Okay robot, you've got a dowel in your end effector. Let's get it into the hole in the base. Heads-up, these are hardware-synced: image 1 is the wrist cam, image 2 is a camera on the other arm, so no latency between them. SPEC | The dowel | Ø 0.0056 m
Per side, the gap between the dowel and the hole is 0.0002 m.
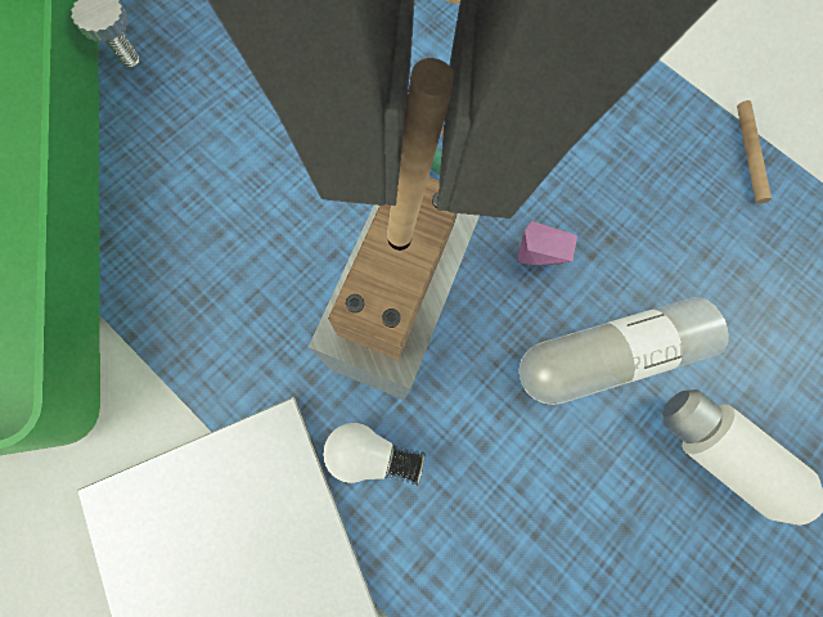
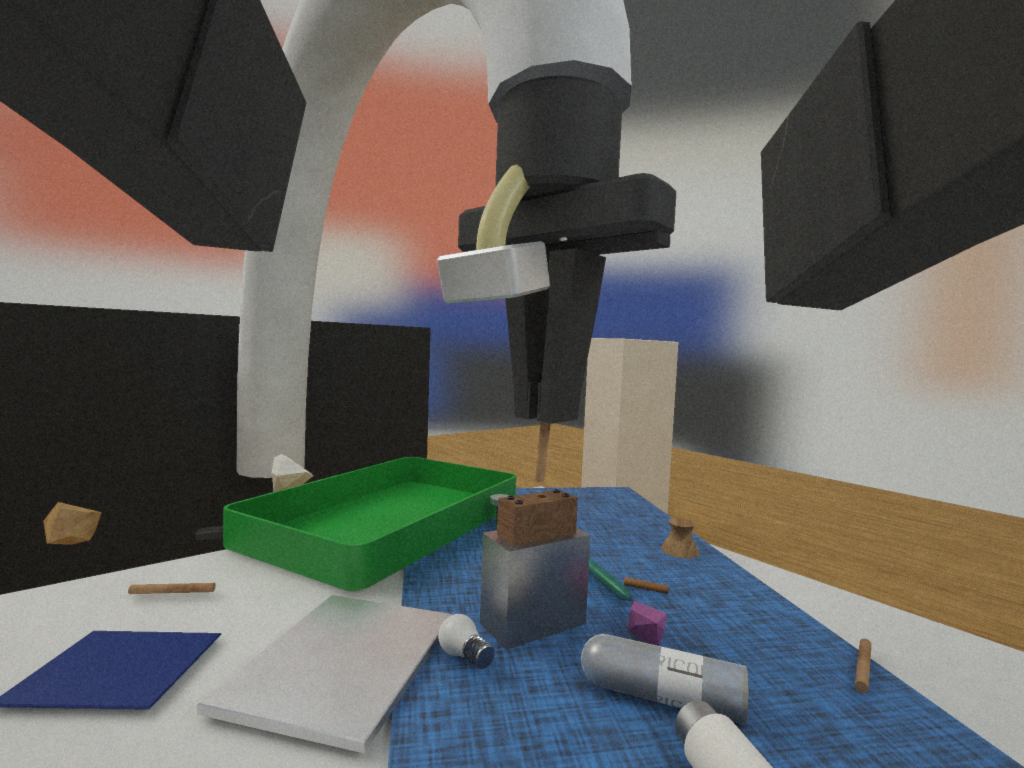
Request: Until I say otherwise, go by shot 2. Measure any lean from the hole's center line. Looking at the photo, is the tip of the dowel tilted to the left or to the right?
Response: To the left.
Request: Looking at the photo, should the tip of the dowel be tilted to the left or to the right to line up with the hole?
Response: To the right.
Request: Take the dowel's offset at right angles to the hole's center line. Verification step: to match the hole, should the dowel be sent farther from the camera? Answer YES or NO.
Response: YES
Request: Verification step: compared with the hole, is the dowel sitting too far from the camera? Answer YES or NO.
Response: NO
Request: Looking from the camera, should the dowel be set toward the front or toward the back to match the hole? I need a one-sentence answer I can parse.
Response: It should be set toward the back.
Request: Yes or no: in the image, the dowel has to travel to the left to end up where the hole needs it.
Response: No
